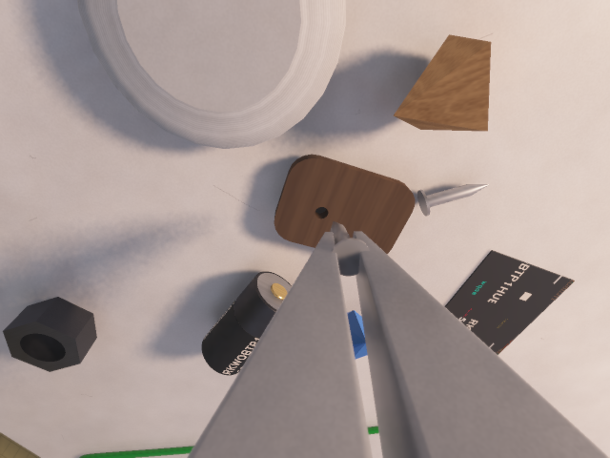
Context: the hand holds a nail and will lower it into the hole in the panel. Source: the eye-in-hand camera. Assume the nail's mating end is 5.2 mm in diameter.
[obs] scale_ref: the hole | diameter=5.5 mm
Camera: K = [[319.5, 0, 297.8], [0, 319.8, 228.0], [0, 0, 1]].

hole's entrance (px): [321, 212]
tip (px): [333, 222]
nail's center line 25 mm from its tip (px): [348, 254]
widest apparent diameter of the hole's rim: 13 px
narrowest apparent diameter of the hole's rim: 12 px
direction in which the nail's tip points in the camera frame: [-0.07, -0.39, 0.92]
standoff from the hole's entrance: 18.4 mm
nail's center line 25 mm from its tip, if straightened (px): [344, 264]
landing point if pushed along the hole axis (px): [328, 200]
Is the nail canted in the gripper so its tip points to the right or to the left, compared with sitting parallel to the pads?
left
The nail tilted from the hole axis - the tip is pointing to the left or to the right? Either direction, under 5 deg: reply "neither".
neither
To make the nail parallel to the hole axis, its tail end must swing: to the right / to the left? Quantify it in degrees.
left, 4 deg
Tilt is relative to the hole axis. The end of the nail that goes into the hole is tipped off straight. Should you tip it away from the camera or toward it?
toward
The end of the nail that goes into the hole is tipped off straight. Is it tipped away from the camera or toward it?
away
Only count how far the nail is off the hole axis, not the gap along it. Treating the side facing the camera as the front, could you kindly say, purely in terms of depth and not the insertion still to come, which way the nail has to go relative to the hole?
Toward the back
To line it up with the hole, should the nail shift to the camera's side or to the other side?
the other side
